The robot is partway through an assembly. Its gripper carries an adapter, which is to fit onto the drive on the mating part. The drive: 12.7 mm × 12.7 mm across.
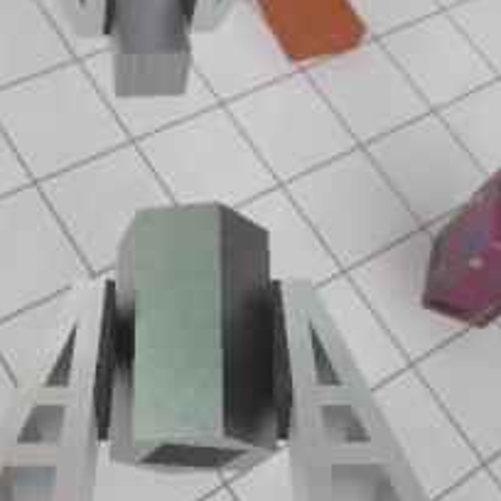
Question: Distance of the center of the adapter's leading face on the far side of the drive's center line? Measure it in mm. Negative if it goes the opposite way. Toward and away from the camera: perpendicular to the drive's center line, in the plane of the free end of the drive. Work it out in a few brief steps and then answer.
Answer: Leading end at (192,236), drive at (152,75)
Gap along the axis ≈ 29.1 mm
Pushed straight on, it lands at (170,90)
Its miss has a component of 17.2 px further from the camera
Scale that way ≈ 3.27 px/mm
Offset = 17.2 / 3.27 = 5.3 mm
So: 5.3
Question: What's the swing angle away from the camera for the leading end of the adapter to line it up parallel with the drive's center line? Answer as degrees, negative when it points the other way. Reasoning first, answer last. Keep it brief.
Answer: Leading end at (192,236)
30 mm back along its center line: (192,410)
If it were straight, that would be at (218,410)
The difference has a component of 2.3 px nearer to the camera
At about 1.51 px/mm, that's 2.3 / 1.51 = 1.5 mm
Its rear end leans asin(1.5 / 30) = 3° that way, so its leading end points further from the camera
So: -3
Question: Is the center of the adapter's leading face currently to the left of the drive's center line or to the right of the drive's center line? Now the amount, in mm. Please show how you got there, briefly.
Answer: Leading end at (192,236), drive at (152,75)
Gap along the axis ≈ 29.1 mm
Pushed straight on, it lands at (170,90)
Its miss has a component of 15.2 px to the right
Scale that way ≈ 5.64 px/mm
Offset = 15.2 / 5.64 = 2.7 mm
So: Right, 2.7 mm
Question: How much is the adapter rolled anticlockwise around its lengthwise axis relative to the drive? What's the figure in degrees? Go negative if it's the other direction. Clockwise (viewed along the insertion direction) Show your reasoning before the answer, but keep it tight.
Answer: Across its leading end, its midline runs from (128,225) to (253,245)
Matched to the drive, that would run from (125,232) to (257,239)
So it's rolled about 12° clockwise
So: -12
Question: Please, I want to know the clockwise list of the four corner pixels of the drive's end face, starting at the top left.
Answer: (118,54), (193,51), (184,94), (115,98)
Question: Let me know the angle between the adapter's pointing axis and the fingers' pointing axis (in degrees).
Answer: 24°
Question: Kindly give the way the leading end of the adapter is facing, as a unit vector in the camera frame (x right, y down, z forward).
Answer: [0.00, -0.91, 0.42]
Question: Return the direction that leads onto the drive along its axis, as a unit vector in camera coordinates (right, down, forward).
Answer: [-0.14, -0.92, 0.38]
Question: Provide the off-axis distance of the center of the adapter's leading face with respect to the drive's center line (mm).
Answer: 5.9 mm
